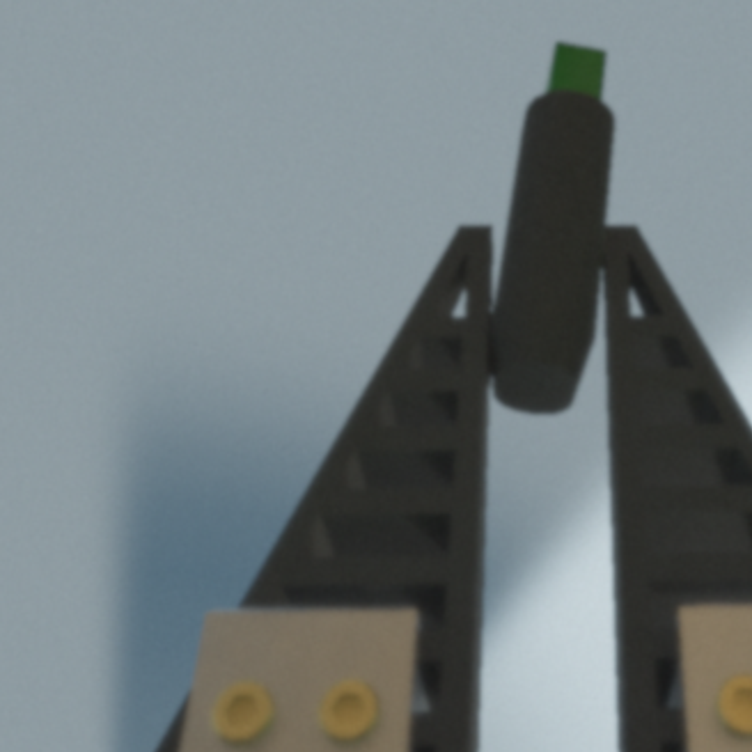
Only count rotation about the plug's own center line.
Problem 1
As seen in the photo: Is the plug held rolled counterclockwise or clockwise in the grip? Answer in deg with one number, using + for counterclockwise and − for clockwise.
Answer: -8.5

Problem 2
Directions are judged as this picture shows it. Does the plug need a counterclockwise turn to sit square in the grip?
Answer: yes
